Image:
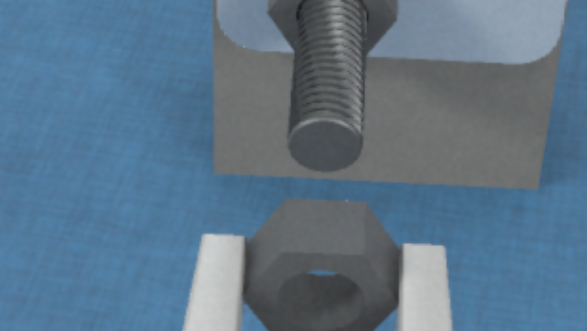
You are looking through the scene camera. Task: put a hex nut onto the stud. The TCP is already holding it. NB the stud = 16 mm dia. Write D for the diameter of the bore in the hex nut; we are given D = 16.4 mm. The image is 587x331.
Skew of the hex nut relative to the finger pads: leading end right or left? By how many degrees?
0 degrees
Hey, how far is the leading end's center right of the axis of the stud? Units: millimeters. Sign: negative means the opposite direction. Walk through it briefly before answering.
Leading end at (323, 246), stud at (324, 146)
Gap along the axis ≈ 29.3 mm
Pushed straight on, it lands at (329, 140)
Its miss has a component of 4.2 px right
Scale that way ≈ 4.85 px/mm
Offset = 4.2 / 4.85 = 0.9 mm
Answer: 0.9
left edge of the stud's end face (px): (289, 144)
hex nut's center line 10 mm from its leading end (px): (321, 286)
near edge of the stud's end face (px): (326, 121)
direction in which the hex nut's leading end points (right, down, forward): [0.01, -0.61, 0.79]
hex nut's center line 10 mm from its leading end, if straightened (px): (321, 286)
